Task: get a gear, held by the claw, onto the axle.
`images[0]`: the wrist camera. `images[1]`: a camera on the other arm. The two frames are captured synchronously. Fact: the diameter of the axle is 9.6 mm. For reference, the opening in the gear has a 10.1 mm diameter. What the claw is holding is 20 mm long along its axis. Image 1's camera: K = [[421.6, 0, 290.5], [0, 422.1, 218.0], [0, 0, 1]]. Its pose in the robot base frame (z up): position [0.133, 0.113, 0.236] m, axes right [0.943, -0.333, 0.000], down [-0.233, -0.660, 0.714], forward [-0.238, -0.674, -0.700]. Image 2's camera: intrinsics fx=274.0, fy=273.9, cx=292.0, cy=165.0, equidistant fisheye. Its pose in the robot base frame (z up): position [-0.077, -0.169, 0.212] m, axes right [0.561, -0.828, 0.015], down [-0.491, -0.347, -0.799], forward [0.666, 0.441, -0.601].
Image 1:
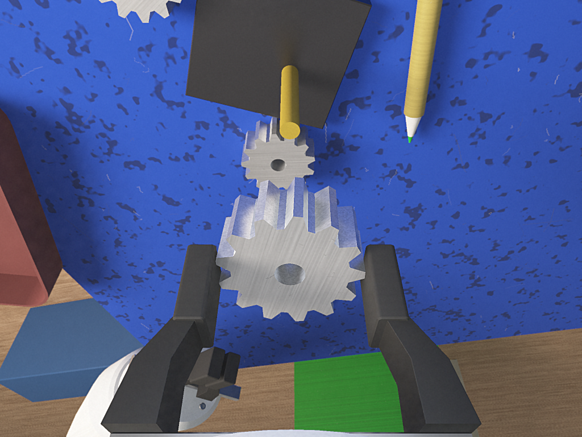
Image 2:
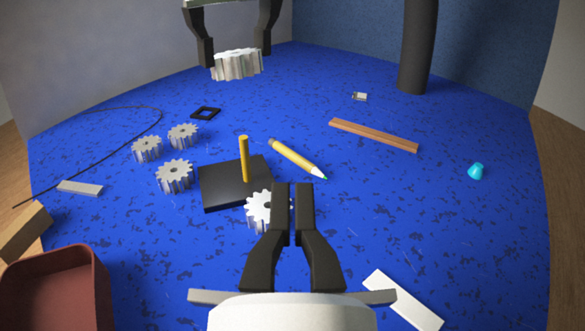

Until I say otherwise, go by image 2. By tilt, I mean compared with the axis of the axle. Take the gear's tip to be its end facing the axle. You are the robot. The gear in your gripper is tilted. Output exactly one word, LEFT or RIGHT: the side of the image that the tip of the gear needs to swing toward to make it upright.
LEFT
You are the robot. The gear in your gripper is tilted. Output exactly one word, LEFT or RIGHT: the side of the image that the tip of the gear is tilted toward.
RIGHT
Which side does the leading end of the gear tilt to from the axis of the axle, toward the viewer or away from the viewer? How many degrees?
Toward, 5.1 deg
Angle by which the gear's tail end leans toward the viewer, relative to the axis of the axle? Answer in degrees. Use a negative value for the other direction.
-5.1
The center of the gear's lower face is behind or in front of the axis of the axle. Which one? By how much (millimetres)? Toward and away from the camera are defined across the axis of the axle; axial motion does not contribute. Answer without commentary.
Behind, 2.5 mm
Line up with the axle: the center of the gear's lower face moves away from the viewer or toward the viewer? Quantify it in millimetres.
Toward, 2.5 mm
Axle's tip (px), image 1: (289, 130)
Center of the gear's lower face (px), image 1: (291, 233)
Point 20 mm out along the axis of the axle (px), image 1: (289, 156)
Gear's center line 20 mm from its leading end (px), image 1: (289, 274)
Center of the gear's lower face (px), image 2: (237, 73)
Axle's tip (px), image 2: (243, 137)
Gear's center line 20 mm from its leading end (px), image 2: (234, 53)
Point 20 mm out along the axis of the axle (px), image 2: (241, 120)
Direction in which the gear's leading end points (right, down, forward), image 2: [0.08, 0.84, 0.54]
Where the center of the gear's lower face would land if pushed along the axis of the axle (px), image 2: (243, 135)
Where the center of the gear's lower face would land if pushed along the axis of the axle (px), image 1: (291, 126)
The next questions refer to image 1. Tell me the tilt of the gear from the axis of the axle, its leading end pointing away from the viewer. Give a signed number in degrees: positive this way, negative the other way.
6.5
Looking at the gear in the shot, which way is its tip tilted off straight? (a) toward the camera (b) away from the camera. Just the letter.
b
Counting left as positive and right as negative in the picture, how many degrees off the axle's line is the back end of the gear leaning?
2.0°
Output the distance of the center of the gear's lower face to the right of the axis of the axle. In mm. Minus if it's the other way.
0.9
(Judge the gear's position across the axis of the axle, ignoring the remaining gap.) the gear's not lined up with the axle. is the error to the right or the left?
to the right
